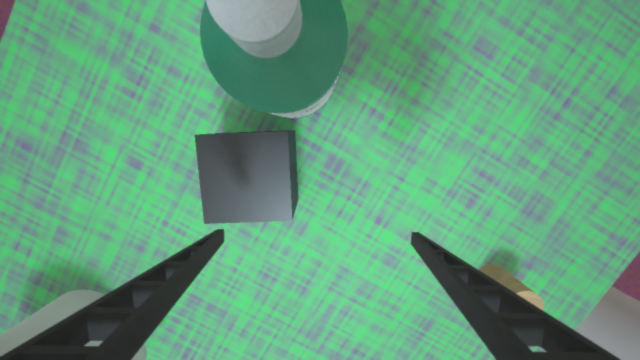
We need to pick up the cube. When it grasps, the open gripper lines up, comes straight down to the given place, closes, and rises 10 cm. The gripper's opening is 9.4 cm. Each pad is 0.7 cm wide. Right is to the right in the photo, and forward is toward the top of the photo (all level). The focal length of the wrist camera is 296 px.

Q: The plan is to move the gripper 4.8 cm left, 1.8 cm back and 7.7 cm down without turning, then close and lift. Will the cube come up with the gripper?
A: No.

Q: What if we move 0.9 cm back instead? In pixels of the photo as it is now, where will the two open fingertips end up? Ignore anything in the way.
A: (225, 252) and (410, 255)

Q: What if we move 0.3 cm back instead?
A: (224, 241) and (410, 243)
